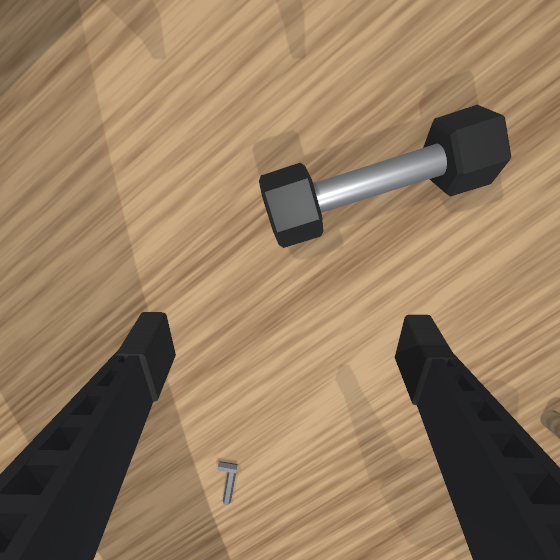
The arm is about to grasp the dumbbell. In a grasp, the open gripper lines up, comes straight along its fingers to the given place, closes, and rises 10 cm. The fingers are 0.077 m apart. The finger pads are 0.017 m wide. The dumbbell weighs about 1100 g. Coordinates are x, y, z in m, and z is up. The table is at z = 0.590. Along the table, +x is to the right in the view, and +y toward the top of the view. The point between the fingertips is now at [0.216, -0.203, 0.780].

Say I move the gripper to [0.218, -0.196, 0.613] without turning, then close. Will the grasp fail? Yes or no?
Yes

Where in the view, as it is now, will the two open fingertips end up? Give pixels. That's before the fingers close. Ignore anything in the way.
[242, 253] and [334, 253]

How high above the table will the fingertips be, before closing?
0.023 m

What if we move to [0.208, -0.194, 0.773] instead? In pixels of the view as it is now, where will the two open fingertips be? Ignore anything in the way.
[153, 303] and [370, 305]

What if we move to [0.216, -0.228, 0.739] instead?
[204, 352] and [365, 354]

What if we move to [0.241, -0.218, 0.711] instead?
[261, 314] and [400, 316]

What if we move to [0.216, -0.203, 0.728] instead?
[207, 296] and [363, 297]

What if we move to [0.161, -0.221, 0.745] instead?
[82, 342] and [249, 343]

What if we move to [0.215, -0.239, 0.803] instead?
[151, 479] and [413, 484]

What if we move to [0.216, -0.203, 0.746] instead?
[197, 306] and [372, 308]

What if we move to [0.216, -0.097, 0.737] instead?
[190, 46] and [382, 45]
